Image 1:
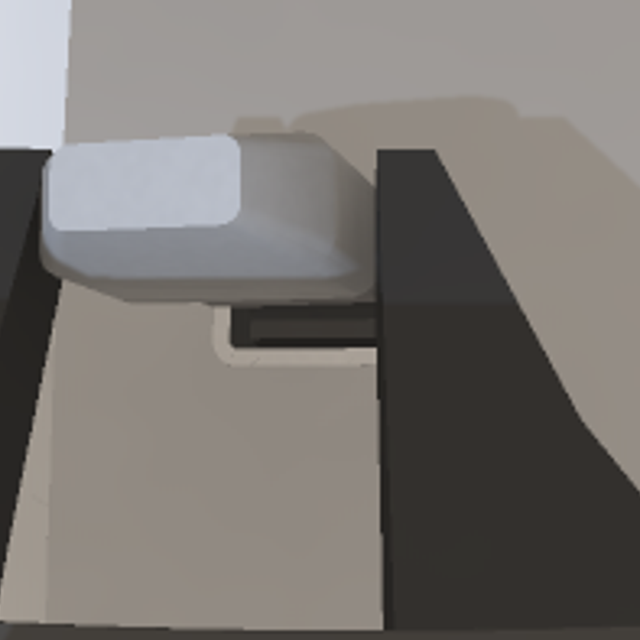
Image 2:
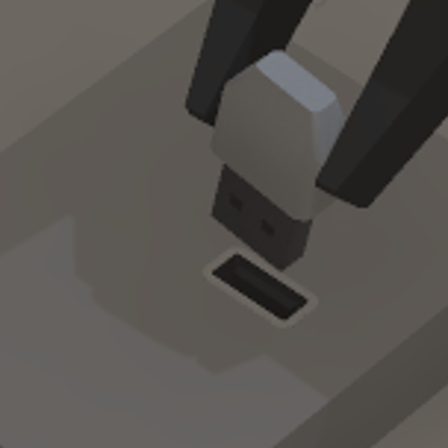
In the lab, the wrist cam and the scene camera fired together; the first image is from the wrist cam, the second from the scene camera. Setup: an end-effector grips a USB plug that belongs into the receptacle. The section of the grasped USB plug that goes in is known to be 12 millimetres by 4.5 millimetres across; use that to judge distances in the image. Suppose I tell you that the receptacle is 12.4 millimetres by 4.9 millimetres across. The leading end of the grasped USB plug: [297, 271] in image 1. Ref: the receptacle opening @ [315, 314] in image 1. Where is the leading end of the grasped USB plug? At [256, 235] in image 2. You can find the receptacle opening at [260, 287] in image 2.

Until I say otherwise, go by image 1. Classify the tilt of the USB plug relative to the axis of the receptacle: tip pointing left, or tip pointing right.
Right
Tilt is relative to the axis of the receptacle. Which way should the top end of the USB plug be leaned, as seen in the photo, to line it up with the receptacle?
Right
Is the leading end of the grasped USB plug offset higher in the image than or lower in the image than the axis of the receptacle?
Higher
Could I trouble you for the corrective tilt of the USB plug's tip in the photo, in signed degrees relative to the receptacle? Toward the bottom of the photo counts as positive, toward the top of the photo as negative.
+2°
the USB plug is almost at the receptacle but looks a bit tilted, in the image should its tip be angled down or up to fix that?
its tip should be angled down.
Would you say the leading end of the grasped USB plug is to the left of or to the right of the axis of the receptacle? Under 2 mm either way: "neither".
neither
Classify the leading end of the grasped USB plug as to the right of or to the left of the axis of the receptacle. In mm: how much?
0.2 mm left
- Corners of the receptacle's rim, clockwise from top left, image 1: [230, 282], [402, 279], [402, 347], [229, 349]
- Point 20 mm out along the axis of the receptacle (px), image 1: [285, 259]
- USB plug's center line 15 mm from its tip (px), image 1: [229, 233]
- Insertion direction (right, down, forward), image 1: [0.11, 0.33, 0.94]
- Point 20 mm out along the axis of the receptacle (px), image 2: [262, 175]
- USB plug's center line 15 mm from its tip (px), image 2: [276, 158]
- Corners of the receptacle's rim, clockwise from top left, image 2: [210, 273], [236, 252], [310, 301], [284, 322]
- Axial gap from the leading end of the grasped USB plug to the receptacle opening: 10.3 mm
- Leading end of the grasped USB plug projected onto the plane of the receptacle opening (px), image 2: [255, 293]
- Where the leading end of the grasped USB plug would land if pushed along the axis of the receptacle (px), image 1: [312, 299]
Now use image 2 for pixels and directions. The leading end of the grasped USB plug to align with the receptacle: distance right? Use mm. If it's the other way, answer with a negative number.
0.6
